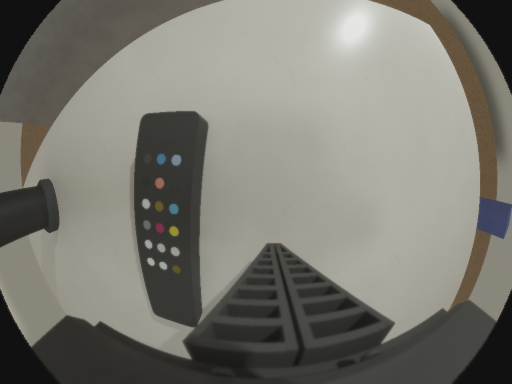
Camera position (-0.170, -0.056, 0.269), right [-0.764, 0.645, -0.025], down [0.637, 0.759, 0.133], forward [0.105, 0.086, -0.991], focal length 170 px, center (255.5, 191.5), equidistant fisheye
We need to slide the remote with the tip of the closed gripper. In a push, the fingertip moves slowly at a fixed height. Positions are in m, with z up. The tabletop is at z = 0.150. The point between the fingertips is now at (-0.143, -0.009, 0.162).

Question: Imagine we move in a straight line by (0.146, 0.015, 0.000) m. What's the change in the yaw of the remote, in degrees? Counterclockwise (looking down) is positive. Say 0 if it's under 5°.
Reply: -13

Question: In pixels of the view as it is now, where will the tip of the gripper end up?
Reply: (173, 323)

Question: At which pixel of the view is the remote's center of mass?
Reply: (167, 238)
